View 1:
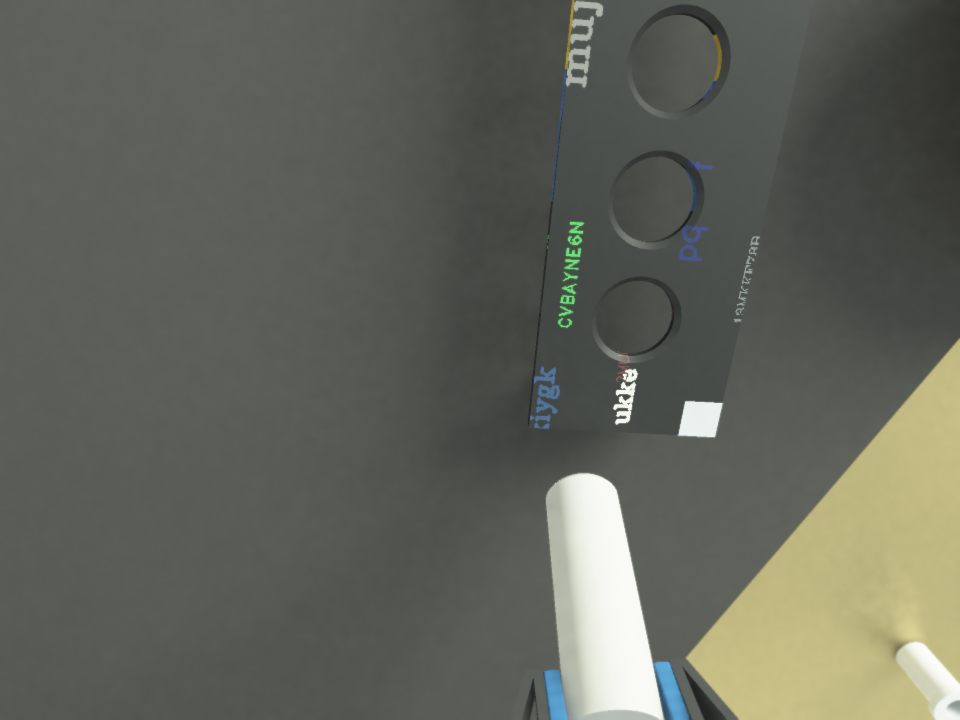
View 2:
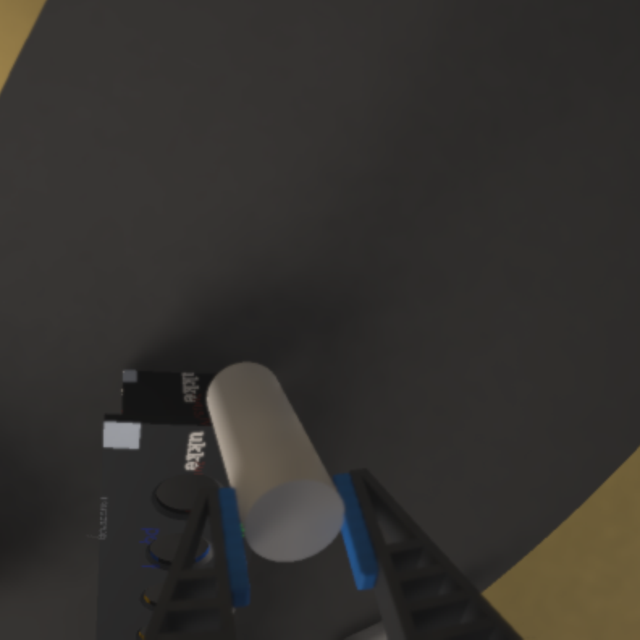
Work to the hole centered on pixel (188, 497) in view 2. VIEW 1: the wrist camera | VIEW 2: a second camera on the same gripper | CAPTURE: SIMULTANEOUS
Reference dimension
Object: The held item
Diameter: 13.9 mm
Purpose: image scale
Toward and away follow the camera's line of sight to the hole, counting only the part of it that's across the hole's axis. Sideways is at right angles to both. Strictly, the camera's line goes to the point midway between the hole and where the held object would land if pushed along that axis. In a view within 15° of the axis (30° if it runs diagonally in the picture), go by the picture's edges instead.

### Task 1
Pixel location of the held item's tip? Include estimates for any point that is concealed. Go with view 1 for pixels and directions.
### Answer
[580, 495]

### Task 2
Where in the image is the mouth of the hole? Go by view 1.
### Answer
[636, 320]

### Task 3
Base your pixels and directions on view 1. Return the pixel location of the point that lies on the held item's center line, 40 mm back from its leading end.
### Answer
[612, 709]

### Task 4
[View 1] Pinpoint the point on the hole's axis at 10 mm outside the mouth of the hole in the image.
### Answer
[652, 338]

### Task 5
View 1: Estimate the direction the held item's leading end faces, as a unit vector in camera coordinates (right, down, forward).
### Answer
[0.02, -0.60, 0.80]

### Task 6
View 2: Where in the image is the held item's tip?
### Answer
[243, 393]

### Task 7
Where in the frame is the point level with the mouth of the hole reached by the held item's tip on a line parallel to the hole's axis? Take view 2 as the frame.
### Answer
[240, 381]

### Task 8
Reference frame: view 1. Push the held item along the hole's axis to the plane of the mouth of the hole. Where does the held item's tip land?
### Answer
[577, 484]

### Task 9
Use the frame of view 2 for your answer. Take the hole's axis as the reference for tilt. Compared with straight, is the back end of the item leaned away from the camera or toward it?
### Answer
Toward the camera

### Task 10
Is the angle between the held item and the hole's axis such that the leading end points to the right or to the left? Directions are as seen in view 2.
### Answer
left

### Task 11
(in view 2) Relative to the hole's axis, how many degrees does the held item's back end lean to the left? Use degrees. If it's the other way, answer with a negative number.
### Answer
-4

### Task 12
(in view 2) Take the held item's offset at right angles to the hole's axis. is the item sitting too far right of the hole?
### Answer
yes

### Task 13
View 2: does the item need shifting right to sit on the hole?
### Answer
no

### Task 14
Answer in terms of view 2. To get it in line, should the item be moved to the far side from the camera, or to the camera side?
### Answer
To the far side from the camera, 33.1 mm.
